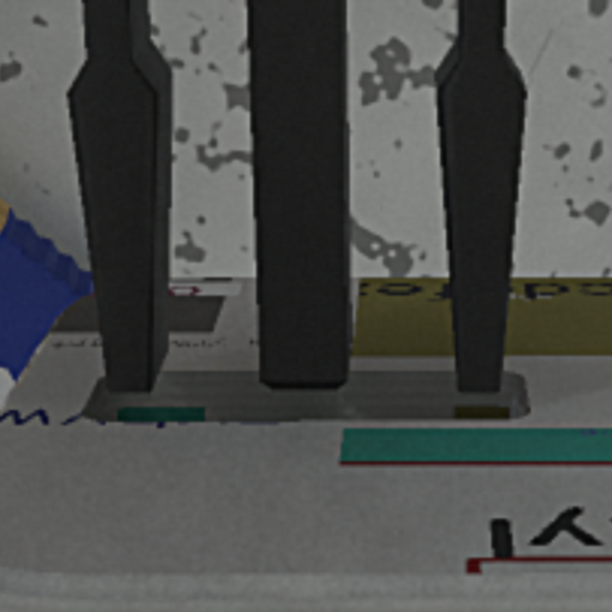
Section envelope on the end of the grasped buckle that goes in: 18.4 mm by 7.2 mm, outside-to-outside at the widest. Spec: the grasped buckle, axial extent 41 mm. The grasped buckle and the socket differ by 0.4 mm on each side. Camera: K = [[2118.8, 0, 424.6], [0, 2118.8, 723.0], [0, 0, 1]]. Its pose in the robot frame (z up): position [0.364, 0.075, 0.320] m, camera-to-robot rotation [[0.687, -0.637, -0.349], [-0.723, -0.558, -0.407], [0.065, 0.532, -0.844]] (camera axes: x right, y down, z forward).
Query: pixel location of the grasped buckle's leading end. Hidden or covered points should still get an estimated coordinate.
(308,370)

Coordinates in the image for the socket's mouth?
(308,395)

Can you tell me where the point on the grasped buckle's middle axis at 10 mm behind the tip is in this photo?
(302,135)

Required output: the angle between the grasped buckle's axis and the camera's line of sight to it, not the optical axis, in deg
75 degrees

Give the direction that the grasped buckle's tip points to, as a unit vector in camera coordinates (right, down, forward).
[0.00, 0.91, 0.42]

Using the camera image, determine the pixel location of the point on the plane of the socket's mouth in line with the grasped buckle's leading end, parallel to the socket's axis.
(308,395)

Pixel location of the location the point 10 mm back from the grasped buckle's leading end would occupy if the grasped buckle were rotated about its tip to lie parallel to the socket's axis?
(302,135)

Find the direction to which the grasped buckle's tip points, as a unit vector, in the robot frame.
[-0.72, -0.68, 0.13]

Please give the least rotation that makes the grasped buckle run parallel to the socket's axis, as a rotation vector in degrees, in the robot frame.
[0, 0, 0]

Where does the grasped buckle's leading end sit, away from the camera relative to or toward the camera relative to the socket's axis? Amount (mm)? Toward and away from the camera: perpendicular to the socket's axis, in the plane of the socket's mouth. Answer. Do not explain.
0.0 mm

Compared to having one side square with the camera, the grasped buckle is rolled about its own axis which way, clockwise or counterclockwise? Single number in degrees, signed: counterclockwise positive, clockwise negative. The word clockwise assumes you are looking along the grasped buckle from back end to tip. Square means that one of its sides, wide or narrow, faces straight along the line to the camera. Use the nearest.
-3

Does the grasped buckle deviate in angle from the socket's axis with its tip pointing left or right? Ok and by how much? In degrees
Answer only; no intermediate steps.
0 degrees

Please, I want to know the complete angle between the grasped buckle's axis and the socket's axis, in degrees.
0 degrees
